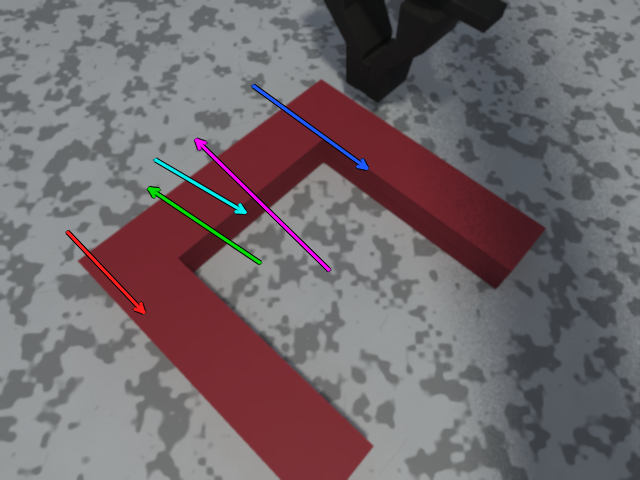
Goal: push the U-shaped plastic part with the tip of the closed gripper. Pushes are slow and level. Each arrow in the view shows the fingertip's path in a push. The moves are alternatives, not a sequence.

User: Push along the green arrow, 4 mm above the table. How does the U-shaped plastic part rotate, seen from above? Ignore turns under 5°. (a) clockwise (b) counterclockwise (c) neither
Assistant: a

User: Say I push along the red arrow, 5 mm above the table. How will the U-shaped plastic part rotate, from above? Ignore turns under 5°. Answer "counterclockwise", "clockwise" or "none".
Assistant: counterclockwise
